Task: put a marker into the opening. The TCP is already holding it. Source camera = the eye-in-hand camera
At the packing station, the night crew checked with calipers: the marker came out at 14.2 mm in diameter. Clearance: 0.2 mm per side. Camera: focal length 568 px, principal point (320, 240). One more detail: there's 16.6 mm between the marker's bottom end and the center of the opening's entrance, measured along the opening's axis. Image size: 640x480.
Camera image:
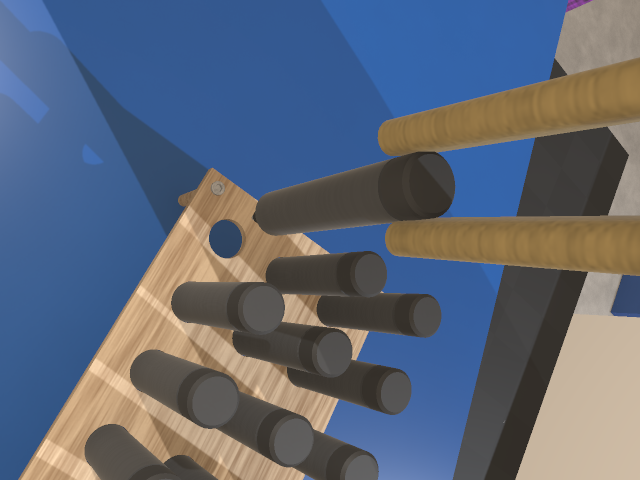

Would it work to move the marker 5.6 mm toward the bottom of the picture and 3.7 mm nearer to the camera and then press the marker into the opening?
No. Tilt the marker's back end 3° further from the camera, pivoting on its leading end. Then make that move, and push it straight in.

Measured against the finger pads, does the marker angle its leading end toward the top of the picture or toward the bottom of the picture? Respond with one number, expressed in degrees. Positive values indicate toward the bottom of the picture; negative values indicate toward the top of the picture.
4

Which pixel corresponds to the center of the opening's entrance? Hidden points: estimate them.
(227, 238)

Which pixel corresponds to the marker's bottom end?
(253, 217)

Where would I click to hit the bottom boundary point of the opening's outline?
(231, 258)

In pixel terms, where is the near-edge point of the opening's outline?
(209, 242)

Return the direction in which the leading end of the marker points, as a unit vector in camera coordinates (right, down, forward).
[-0.50, 0.04, 0.87]

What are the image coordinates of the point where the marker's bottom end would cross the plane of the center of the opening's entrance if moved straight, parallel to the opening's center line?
(233, 222)

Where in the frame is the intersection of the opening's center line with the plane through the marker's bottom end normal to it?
(247, 235)
